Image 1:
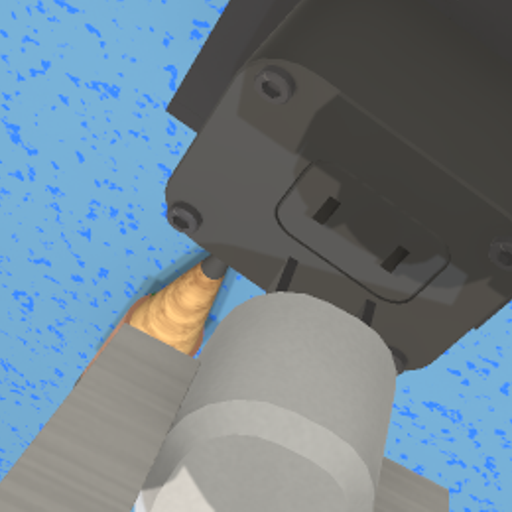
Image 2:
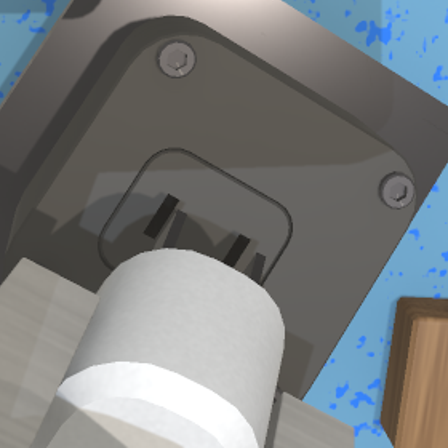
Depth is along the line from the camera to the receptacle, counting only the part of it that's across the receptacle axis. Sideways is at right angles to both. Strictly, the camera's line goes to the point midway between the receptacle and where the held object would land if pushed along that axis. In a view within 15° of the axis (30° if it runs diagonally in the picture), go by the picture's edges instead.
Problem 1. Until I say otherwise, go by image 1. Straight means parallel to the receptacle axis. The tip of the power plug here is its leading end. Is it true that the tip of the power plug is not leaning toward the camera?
Yes
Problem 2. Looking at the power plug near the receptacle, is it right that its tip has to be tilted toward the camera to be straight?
Yes
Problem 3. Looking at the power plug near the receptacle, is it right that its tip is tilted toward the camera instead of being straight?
No
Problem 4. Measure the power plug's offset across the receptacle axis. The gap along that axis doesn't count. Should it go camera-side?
Yes.
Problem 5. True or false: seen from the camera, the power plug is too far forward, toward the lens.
False
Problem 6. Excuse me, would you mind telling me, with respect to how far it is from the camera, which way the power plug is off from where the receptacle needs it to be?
Too far from the camera
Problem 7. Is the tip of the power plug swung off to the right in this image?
No.
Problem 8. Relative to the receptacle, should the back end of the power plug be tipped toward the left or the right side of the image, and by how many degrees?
Toward the left side, 8 degrees
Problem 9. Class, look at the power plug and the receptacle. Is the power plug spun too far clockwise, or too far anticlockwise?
anticlockwise
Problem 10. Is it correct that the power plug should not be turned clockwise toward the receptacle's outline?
No
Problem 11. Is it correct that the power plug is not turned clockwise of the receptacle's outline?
Yes
